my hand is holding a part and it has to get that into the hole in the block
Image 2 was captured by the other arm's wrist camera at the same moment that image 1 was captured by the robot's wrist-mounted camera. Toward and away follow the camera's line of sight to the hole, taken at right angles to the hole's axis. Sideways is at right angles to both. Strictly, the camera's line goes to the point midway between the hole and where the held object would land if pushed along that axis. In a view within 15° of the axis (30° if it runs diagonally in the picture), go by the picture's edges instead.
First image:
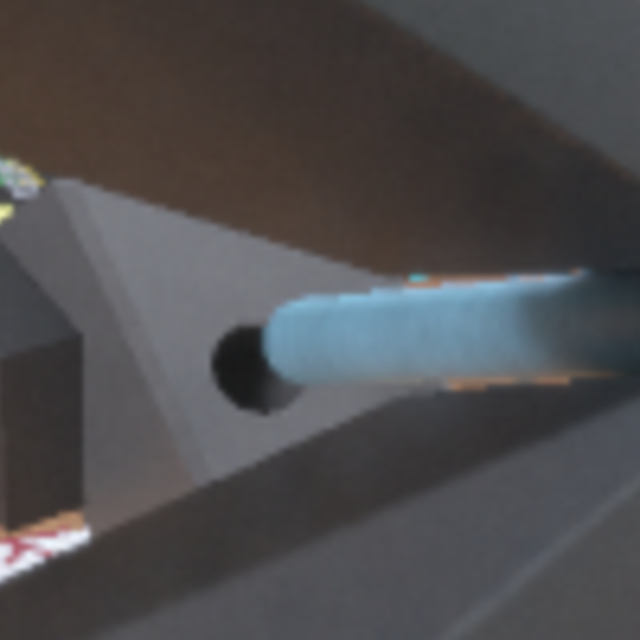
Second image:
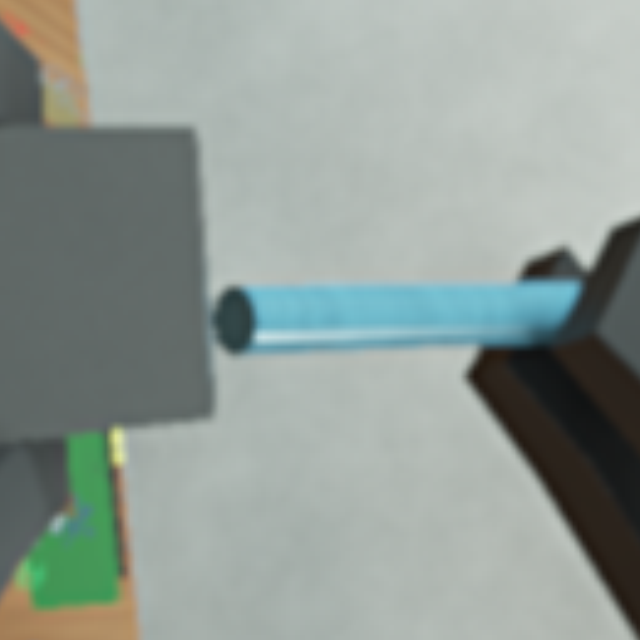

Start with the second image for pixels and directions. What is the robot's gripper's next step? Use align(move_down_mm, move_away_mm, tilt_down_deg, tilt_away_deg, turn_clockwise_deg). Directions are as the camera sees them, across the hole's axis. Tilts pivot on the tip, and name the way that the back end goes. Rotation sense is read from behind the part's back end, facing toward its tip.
align(-0.9, 0.2, -2, -9, 0)
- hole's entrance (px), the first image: (260, 369)
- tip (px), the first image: (308, 342)
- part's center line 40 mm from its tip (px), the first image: (586, 325)
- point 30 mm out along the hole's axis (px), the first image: (430, 288)
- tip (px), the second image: (234, 320)
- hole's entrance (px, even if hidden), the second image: (114, 318)
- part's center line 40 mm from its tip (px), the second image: (530, 313)
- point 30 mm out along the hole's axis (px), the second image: (401, 298)
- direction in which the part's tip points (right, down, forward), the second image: [-0.71, 0.05, -0.70]
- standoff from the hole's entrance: 11.6 mm
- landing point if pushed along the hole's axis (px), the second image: (115, 329)
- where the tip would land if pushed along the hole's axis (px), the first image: (248, 371)
